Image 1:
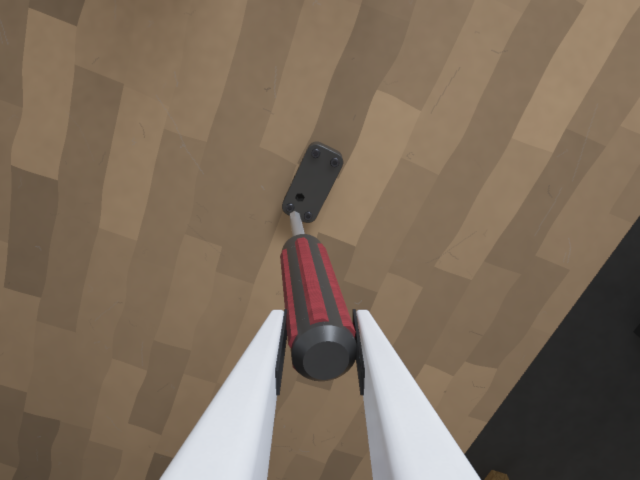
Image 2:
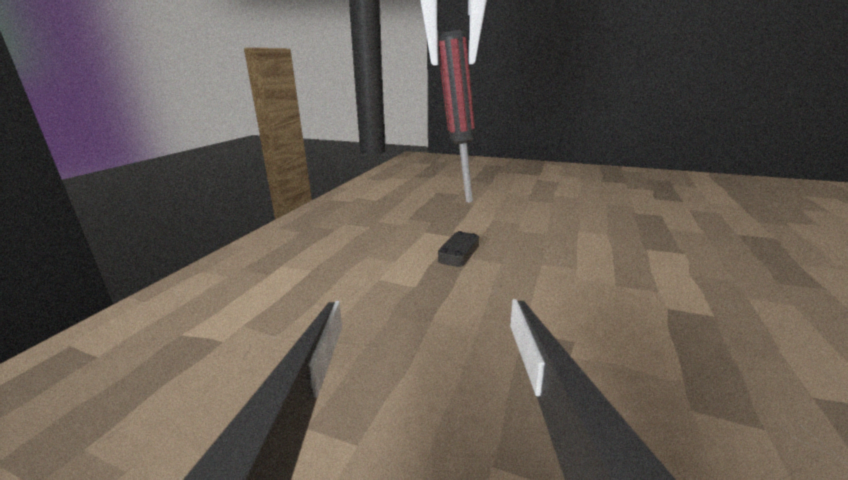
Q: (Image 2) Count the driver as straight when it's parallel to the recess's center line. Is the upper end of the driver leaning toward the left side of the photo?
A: Yes
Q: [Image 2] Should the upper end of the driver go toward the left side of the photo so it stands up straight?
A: No
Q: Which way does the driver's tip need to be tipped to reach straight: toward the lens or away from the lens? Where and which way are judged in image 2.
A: Toward the lens, by 3°.
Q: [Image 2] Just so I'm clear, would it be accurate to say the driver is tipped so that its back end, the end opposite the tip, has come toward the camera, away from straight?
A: Yes
